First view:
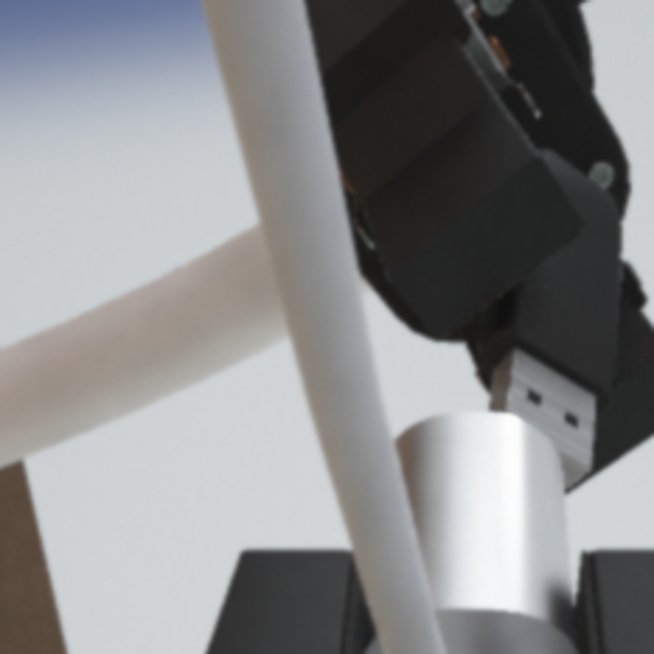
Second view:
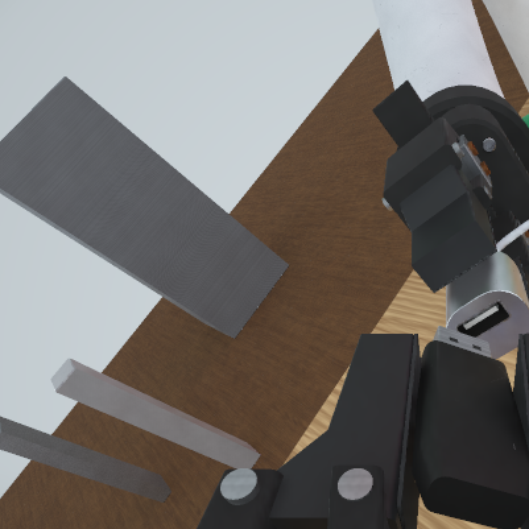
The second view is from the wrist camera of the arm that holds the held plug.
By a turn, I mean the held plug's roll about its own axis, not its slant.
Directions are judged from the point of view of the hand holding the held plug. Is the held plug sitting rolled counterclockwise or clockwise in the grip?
clockwise
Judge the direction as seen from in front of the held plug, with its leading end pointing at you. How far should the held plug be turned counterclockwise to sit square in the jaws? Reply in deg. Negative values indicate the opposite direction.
-21
